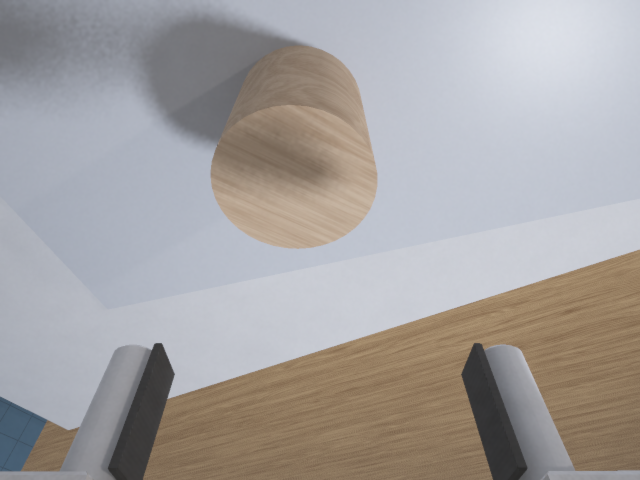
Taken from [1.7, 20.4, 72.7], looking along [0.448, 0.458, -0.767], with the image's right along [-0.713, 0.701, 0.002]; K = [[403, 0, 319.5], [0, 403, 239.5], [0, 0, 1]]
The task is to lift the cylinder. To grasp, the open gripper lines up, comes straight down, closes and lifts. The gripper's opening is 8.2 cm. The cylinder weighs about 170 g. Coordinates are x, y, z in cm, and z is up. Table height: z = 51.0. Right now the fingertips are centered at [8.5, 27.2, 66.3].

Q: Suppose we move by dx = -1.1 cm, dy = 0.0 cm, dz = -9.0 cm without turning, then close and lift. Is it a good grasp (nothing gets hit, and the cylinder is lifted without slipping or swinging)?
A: No.

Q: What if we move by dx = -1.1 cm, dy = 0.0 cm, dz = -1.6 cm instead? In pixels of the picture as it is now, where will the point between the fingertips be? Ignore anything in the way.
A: [345, 295]

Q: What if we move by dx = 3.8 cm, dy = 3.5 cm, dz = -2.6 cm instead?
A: [313, 375]
